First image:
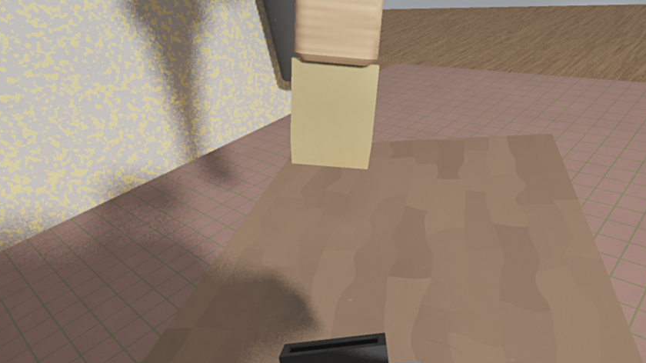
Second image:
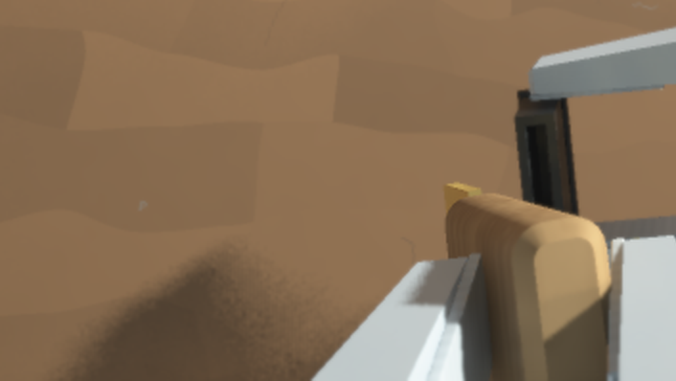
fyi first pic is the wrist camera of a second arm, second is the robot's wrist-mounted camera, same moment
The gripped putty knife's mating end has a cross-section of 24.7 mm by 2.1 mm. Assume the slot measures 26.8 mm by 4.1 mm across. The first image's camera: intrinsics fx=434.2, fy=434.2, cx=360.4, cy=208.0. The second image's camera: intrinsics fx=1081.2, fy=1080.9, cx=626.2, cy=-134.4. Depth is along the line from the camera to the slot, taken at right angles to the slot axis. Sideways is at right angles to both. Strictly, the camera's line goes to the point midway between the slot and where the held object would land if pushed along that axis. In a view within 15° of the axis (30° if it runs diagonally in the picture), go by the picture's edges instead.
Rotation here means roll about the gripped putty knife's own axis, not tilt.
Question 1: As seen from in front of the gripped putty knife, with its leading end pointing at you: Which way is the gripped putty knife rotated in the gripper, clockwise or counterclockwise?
Clockwise

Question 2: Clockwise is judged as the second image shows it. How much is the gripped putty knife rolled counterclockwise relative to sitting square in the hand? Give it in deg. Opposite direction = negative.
2
